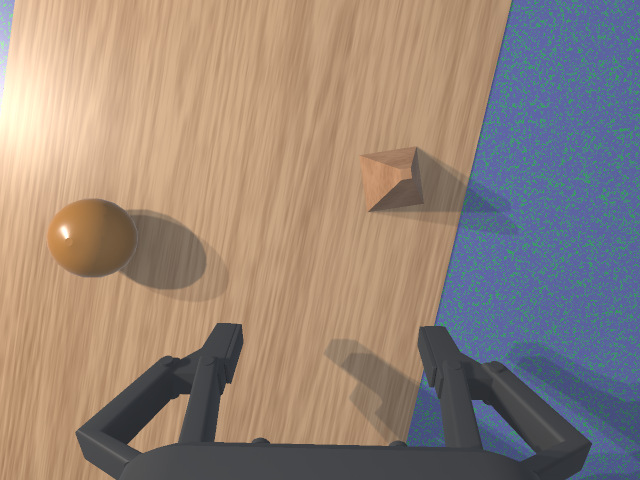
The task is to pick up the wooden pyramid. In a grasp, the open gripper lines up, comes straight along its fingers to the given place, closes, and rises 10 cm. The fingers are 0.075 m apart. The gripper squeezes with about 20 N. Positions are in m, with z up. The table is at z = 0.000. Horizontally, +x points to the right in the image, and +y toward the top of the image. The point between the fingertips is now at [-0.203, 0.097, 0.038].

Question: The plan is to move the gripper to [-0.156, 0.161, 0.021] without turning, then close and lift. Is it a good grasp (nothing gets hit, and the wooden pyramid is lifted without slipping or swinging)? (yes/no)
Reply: yes
